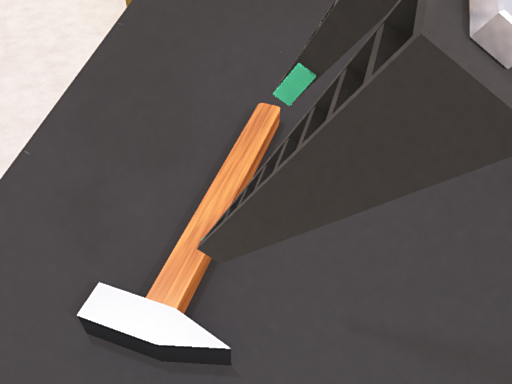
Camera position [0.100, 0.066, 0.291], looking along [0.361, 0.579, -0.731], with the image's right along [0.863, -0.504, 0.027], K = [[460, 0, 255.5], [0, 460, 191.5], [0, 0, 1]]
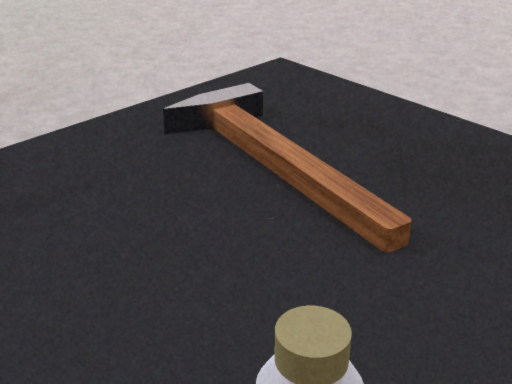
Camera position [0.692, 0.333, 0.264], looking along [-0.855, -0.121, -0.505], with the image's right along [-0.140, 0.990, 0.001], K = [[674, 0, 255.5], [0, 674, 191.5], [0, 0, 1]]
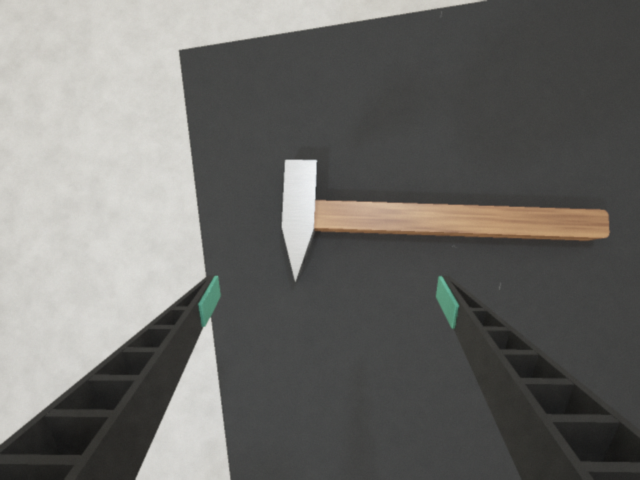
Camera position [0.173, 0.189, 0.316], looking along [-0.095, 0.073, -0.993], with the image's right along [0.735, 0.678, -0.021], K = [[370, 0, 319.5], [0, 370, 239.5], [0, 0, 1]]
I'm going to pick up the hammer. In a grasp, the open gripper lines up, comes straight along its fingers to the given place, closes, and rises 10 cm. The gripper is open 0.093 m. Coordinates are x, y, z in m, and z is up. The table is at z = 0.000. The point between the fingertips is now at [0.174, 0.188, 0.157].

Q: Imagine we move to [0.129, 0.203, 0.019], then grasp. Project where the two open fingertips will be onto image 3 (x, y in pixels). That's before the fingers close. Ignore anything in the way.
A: [241, 234] and [355, 234]

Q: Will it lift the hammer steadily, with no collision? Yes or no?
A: Yes

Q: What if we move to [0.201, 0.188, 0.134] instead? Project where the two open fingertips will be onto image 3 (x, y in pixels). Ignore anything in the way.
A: [273, 324] and [467, 325]

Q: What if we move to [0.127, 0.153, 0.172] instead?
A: [62, 271] and [298, 272]

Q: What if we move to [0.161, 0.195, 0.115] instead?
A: [234, 260] and [405, 260]

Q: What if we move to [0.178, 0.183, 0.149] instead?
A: [222, 301] and [430, 302]

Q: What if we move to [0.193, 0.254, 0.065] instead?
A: [344, 233] and [481, 233]

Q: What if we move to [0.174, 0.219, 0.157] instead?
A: [269, 233] and [484, 233]

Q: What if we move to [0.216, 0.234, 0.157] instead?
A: [363, 273] and [583, 273]

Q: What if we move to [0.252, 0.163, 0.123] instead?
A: [314, 430] and [503, 433]
